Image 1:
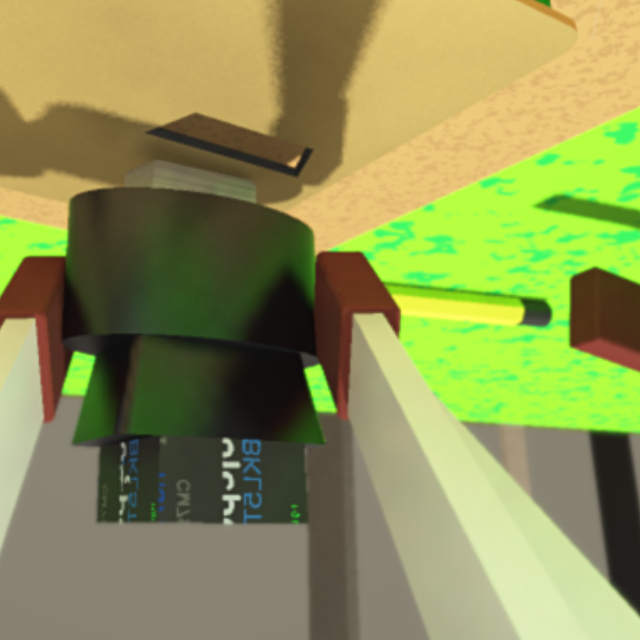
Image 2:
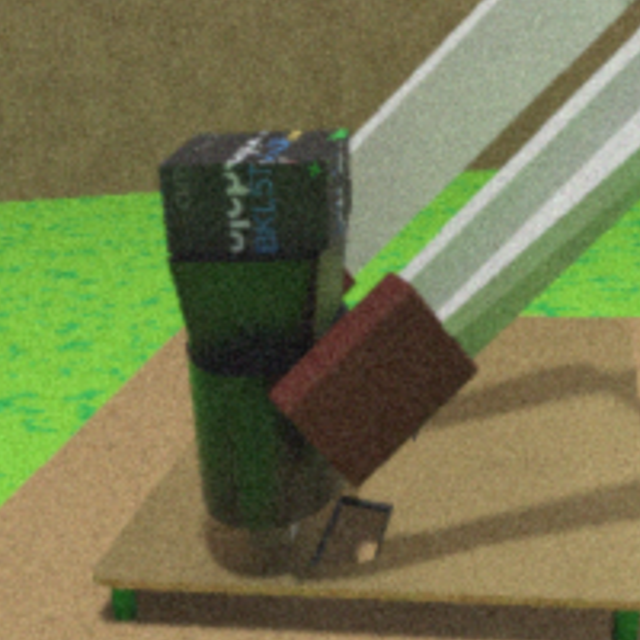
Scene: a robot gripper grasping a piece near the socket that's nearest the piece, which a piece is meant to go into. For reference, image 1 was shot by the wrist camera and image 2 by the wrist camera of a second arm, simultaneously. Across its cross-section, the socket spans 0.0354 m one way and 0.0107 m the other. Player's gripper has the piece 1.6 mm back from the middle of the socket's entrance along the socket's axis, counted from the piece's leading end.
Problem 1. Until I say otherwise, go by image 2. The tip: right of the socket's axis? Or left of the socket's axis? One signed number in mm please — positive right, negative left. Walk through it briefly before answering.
Tip at [283, 517], socket at [355, 529]
Gap along the axis ≈ 1.6 mm
Pushed straight in, it lands at [283, 524]
Its miss has a component of 71.0 px left
Scale that way ≈ 4.8 px/mm
Offset = 71.0 / 4.8 = 14.8 mm
Answer: -14.8
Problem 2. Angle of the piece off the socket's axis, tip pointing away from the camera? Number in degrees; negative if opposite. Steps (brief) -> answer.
If it were straight, the piece would be seen about 68° from end-on
It's seen about 65° from end-on
Its rear end leans 68 - 65 = 3° toward the camera, so its tip points away from the camera
Answer: 3
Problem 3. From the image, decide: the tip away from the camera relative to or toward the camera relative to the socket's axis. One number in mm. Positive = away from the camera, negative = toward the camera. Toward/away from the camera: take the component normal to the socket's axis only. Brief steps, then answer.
Image 2: tip at [283, 517], socket at [355, 529]
Image 1: tip at [197, 177], socket at [240, 144]
Let g be the gap along the axis, d the offset away from image 2's camera, and s the offset to the right in image 2
s ≈ -14.8 mm
In image 2 it looks 3.0 mm out along the axis: 0.92 g + 0.39 d + 0.01 s = 3.0
In image 1 it looks -9.3 mm across the axis (right is positive): -0.94 d + 0.35 s = -9.3
Solving: g = 1.6 mm, d = 4.4 mm
Answer: 4.4
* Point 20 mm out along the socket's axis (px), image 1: [238, 234]
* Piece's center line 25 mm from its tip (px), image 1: [197, 284]
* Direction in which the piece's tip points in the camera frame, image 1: [0.00, -0.95, 0.33]
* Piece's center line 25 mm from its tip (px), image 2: [275, 402]
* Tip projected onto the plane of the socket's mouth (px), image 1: [197, 170]
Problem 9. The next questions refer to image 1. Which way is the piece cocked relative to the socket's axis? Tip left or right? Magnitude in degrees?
Left, 2 deg
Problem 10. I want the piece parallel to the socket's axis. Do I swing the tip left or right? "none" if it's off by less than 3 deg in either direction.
none
